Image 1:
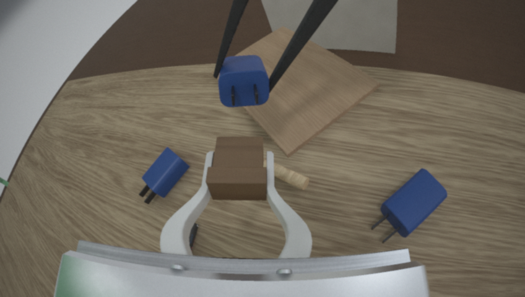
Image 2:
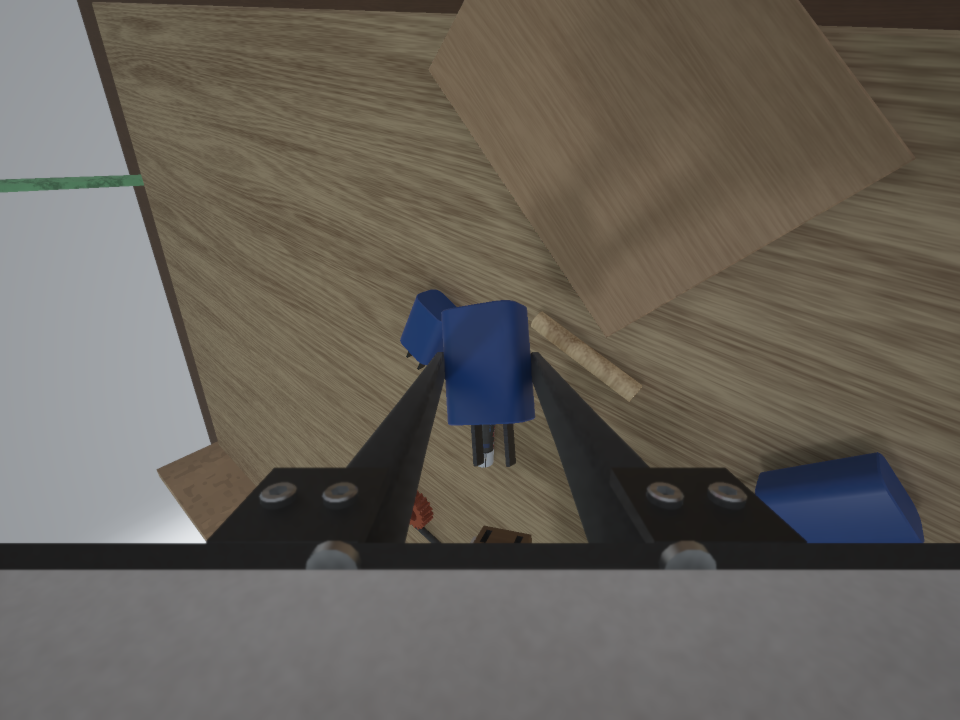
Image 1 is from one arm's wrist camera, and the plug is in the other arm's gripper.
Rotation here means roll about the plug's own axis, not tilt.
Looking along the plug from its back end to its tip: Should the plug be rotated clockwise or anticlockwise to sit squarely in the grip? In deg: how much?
25.2° anticlockwise
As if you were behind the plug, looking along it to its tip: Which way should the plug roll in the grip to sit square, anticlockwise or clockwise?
anticlockwise
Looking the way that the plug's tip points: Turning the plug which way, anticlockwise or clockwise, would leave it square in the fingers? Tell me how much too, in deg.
25.2° anticlockwise
